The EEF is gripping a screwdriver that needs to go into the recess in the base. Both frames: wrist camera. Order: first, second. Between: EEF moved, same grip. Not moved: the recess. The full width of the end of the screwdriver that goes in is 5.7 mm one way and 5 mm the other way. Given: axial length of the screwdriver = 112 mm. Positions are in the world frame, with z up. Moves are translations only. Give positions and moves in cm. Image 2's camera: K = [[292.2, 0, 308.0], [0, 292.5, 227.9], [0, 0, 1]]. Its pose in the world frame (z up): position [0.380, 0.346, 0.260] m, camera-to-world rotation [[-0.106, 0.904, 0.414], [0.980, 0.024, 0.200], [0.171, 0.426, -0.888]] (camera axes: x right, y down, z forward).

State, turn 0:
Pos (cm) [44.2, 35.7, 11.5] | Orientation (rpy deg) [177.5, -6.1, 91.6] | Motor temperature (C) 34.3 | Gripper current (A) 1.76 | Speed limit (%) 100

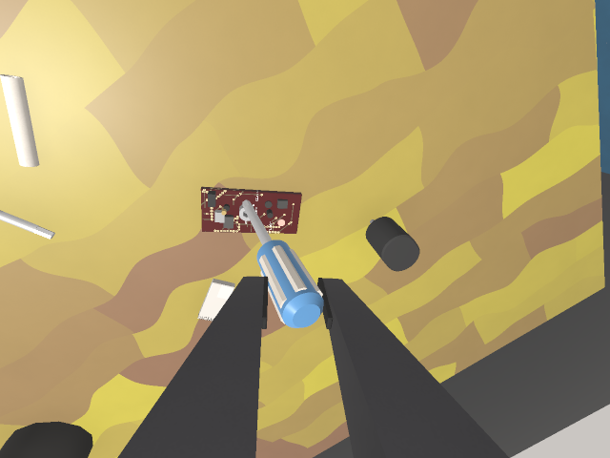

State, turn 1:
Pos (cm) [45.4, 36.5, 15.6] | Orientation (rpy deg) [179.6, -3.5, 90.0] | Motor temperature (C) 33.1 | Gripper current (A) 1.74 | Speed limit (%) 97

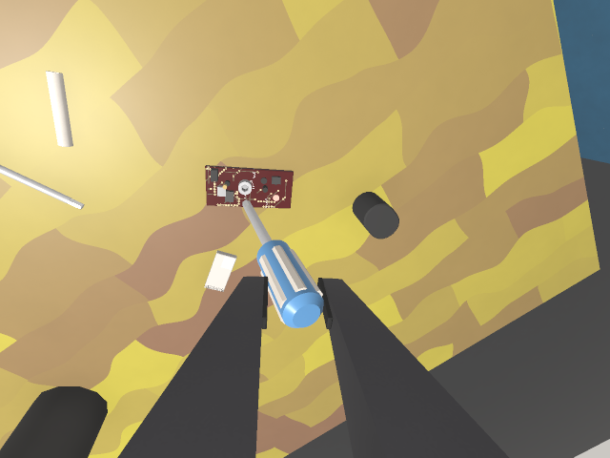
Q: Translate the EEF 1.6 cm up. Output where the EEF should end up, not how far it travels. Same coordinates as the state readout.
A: [45.4, 36.5, 17.2]

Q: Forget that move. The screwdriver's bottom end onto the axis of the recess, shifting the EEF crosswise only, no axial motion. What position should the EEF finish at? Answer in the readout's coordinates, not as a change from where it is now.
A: [46.3, 36.3, 15.6]

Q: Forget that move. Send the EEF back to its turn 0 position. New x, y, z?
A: [44.2, 35.7, 11.5]
